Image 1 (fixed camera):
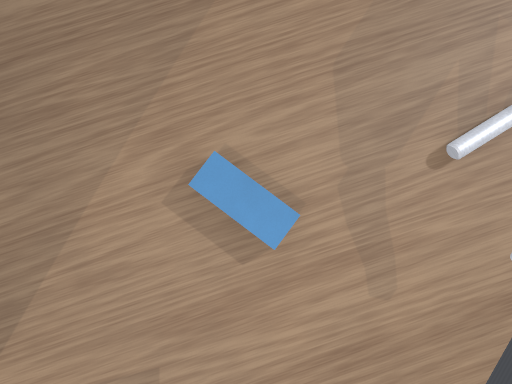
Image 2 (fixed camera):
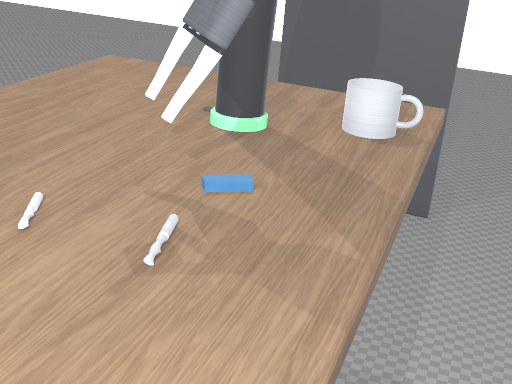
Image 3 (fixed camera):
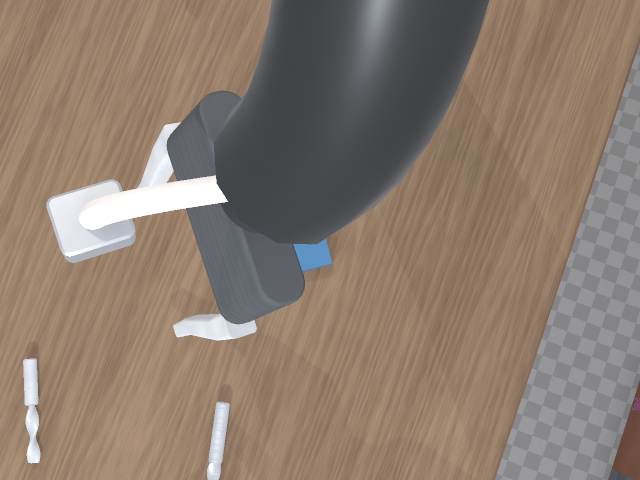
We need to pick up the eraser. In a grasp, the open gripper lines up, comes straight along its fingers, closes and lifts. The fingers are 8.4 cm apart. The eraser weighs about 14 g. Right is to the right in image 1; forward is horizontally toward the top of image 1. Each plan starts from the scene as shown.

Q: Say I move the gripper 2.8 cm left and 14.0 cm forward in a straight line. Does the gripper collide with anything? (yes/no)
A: no

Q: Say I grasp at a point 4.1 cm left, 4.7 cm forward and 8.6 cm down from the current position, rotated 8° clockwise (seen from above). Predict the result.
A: It's held firmly, and lifts cleanly.

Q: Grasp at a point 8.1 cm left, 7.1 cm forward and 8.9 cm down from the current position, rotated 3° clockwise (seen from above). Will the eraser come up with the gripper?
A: Yes.

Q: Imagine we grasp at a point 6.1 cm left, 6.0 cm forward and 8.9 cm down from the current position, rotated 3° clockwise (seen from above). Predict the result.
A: It's held firmly, and lifts cleanly.

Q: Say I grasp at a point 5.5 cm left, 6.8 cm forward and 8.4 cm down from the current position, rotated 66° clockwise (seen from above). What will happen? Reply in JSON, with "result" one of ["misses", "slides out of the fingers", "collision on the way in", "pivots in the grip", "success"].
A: {"result": "slides out of the fingers"}

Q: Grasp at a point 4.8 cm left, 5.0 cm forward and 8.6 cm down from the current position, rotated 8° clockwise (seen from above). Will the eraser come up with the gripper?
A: Yes

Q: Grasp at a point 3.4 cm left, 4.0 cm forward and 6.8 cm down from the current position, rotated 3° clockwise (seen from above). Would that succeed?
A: No.

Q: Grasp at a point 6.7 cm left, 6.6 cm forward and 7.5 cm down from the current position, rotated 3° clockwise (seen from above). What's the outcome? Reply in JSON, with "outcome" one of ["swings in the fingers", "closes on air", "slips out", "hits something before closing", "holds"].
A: {"outcome": "closes on air"}

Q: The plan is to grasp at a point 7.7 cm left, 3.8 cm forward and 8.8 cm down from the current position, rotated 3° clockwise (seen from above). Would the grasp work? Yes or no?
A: Yes

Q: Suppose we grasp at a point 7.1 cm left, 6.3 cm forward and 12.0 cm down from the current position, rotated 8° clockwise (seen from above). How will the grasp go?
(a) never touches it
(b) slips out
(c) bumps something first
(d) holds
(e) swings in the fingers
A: c

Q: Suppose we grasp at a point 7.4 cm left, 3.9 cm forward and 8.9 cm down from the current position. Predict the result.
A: It's held firmly, and lifts cleanly.
